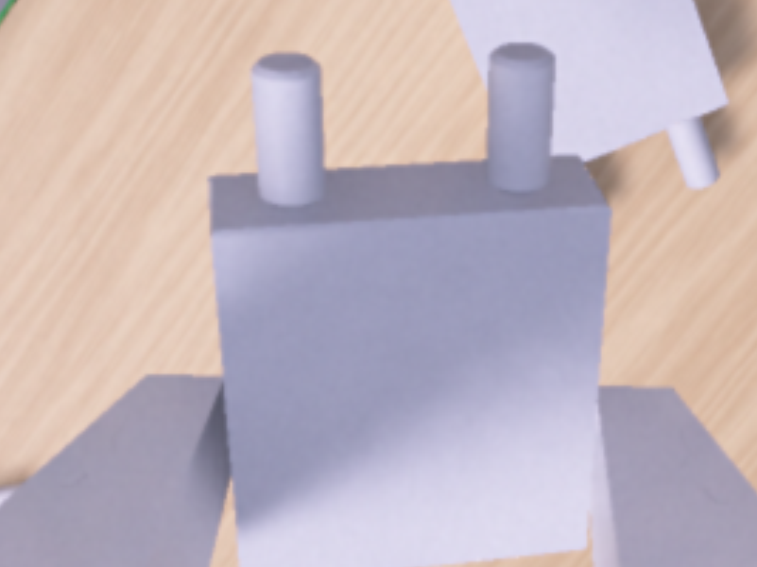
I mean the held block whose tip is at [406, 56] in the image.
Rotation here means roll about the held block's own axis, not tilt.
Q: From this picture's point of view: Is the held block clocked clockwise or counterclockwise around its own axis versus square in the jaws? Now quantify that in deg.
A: counterclockwise, 12 degrees
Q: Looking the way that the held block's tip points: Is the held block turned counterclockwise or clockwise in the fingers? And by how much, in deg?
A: clockwise, 12 degrees
